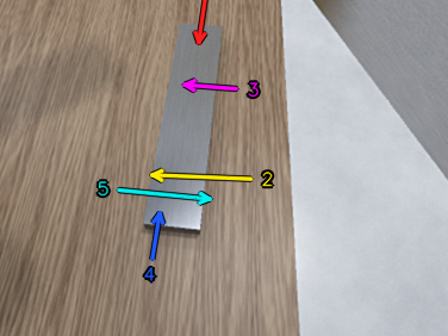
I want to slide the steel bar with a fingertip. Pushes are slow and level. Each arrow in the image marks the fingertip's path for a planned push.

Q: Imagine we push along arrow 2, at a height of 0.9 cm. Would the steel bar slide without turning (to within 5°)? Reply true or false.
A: false
